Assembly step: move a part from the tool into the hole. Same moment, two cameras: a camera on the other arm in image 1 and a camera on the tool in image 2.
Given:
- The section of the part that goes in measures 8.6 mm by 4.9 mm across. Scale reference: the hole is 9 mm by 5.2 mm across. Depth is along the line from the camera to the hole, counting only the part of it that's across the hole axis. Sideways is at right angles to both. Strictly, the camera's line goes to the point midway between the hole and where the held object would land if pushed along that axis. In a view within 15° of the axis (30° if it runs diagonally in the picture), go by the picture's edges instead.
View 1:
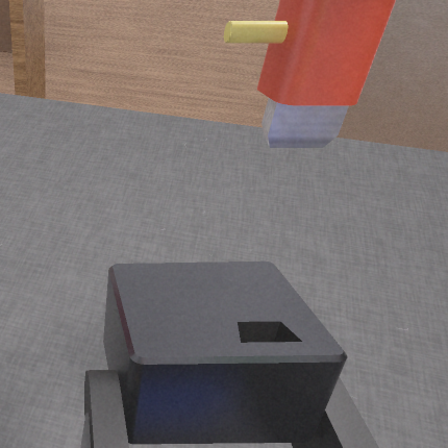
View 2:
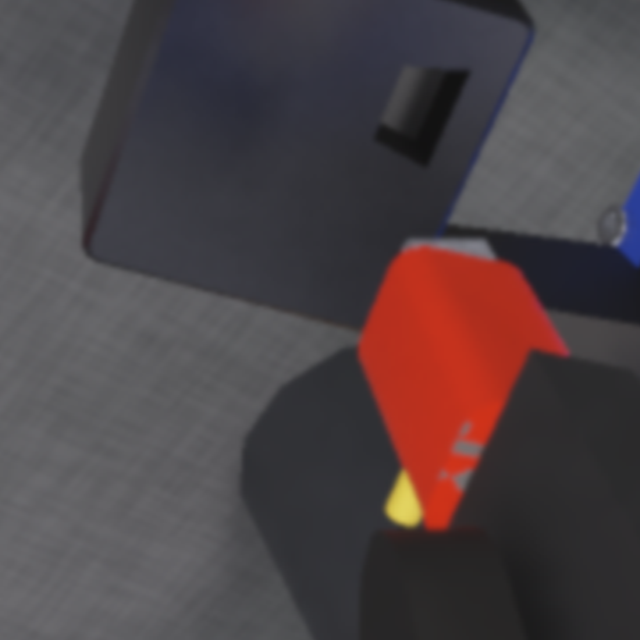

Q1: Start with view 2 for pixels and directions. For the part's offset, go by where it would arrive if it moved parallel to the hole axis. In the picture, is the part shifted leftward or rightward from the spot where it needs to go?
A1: It's shifted leftward.
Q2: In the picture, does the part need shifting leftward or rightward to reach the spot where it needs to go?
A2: It needs shifting rightward.
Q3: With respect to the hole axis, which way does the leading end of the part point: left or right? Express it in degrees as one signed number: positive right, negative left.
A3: -3
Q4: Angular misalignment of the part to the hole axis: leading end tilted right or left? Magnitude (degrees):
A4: 3 degrees left
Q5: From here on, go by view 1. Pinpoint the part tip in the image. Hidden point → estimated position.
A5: [289, 142]
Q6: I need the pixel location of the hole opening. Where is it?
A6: [265, 331]
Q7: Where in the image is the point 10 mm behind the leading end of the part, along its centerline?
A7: [317, 56]
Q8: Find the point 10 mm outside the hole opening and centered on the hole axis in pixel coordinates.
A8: [282, 273]
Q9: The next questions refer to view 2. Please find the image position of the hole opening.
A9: [418, 112]
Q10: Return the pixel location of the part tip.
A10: [420, 276]
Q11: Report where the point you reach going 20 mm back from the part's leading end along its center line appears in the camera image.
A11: [500, 440]
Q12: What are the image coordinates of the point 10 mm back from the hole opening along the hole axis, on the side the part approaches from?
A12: [441, 164]
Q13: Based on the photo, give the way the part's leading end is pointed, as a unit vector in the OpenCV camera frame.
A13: [0.00, -0.49, 0.87]
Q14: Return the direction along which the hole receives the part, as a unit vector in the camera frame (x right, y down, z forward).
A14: [0.05, -0.50, 0.86]
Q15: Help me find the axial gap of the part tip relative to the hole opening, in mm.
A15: 26.8
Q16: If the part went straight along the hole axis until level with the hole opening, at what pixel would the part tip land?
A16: [362, 117]
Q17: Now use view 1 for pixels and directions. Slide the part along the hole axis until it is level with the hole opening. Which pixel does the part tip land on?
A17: [244, 315]
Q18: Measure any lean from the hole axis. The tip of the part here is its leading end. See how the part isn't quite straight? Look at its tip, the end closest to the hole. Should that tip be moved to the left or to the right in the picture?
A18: Right
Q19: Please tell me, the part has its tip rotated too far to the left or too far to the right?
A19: Too far to the left.
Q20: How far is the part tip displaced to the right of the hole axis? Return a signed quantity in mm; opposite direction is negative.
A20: -3.4
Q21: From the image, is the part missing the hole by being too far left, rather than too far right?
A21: Yes
